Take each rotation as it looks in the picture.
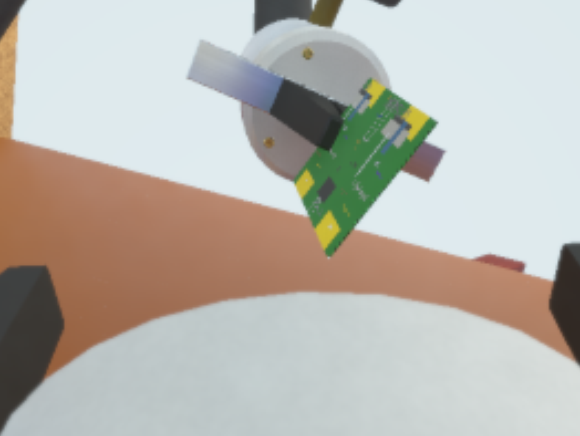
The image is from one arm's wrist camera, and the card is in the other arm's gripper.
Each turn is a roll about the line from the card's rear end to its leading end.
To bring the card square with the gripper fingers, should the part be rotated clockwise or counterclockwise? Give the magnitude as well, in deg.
Counterclockwise, 12°
